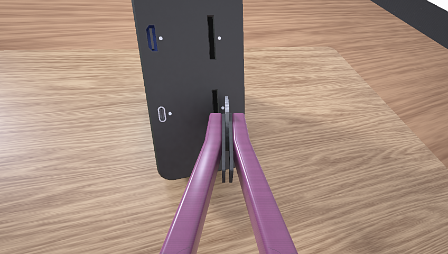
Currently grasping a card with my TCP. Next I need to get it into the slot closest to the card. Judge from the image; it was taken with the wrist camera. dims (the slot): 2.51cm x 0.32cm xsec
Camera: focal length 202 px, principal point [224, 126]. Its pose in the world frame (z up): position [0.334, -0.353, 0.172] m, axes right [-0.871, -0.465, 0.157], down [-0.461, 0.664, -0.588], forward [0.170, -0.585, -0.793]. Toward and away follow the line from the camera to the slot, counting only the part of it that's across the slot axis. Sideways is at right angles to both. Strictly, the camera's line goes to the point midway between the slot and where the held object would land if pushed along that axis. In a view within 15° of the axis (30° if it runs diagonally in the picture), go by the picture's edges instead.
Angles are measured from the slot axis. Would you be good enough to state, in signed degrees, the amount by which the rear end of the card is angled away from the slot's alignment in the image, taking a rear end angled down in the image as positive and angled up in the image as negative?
+16.6°
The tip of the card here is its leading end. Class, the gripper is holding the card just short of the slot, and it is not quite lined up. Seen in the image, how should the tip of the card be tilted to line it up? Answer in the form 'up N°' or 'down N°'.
down 16.6°
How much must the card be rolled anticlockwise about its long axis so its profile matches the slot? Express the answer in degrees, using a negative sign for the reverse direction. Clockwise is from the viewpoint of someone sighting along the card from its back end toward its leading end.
+1.5
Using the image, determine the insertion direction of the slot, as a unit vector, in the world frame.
[0.54, -0.56, -0.63]
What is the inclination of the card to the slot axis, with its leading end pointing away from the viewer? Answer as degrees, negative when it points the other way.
+10.8
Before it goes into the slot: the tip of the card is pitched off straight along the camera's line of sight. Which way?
Away from the lens
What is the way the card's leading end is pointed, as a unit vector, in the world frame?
[0.34, -0.80, -0.49]
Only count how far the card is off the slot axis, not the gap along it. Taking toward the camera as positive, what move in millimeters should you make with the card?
7.1 mm
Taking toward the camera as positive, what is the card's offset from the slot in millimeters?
-7.1 mm
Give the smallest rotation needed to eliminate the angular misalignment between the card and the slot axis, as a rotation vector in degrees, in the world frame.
[13, -3, 14]
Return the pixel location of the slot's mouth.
[215, 108]
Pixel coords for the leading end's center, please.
[226, 112]
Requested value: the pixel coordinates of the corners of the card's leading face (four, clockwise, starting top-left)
[225, 96], [228, 96], [227, 128], [224, 128]
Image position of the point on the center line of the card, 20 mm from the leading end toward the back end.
[226, 123]
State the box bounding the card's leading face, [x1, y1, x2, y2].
[224, 96, 228, 128]
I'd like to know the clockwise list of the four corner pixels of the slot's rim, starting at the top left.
[212, 90], [217, 90], [219, 125], [214, 126]
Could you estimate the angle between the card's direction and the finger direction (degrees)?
31.9
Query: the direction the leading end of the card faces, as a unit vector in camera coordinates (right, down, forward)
[0.00, -0.40, 0.92]
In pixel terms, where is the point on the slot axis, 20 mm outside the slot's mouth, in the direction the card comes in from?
[224, 113]
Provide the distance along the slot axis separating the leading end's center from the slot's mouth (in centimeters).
0.37
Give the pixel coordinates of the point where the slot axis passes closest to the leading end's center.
[217, 109]
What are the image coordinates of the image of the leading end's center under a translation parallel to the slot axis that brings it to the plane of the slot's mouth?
[224, 111]
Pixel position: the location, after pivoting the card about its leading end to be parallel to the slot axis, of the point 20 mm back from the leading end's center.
[236, 118]
